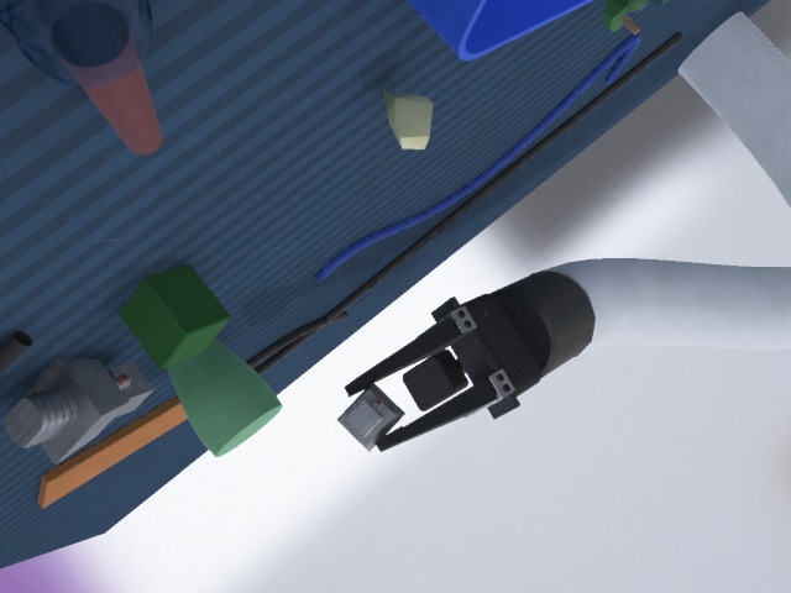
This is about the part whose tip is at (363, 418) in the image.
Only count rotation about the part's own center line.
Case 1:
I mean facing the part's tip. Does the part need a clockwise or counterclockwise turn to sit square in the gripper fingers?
Clockwise
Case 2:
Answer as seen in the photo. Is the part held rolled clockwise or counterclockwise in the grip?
Counterclockwise
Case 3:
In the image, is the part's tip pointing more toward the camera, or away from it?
Toward
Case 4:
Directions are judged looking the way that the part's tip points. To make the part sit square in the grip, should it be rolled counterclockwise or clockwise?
Counterclockwise
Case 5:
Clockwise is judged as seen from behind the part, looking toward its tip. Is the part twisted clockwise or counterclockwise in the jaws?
Clockwise
